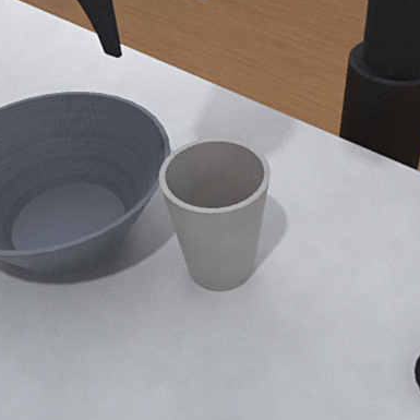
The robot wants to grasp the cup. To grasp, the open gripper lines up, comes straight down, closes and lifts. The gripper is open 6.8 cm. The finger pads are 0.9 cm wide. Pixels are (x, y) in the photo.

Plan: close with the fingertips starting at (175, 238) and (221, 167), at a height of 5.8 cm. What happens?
It's held firmly, and lifts cleanly.
